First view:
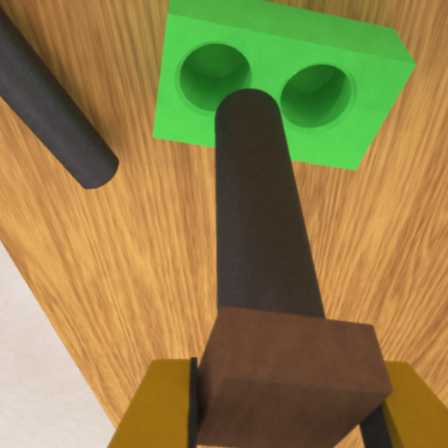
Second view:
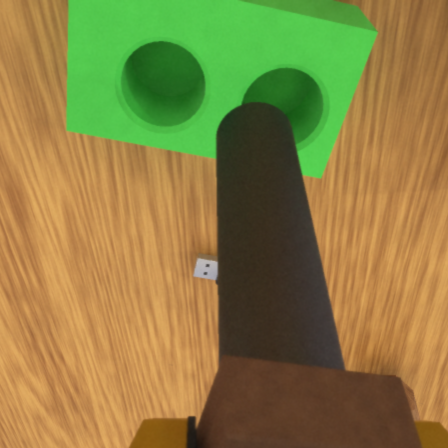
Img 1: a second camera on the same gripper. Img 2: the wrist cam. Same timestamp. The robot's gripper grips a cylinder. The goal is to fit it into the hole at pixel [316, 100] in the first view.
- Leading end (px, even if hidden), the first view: (247, 116)
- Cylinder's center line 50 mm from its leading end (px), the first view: (257, 204)
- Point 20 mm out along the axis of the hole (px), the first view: (324, 128)
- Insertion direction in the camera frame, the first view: [0.00, -0.76, 0.65]
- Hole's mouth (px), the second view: (162, 88)
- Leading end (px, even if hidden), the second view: (253, 135)
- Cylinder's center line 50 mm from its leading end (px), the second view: (265, 237)
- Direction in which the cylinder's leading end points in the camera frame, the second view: [0.01, -0.71, 0.70]
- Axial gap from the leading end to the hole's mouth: 21.9 mm
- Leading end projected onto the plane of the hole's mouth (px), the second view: (250, 107)
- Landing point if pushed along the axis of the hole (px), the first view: (244, 86)

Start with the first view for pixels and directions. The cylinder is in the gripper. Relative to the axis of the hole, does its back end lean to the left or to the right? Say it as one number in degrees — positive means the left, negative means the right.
-0.8

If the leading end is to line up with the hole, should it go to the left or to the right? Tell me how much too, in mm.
Right, 26.6 mm

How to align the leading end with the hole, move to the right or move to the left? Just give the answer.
Right

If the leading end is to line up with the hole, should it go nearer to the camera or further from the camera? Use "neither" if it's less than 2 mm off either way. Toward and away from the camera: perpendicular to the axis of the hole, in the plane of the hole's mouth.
Further

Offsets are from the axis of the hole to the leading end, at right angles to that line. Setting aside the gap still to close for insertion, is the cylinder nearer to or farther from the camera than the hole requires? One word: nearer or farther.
nearer

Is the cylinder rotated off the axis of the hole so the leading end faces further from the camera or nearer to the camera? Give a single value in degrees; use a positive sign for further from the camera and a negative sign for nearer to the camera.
3.6

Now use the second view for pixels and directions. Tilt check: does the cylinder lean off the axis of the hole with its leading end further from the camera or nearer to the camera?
Nearer

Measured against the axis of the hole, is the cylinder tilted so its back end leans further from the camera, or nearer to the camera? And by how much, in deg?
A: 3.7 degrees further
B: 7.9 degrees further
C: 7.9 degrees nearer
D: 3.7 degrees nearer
A
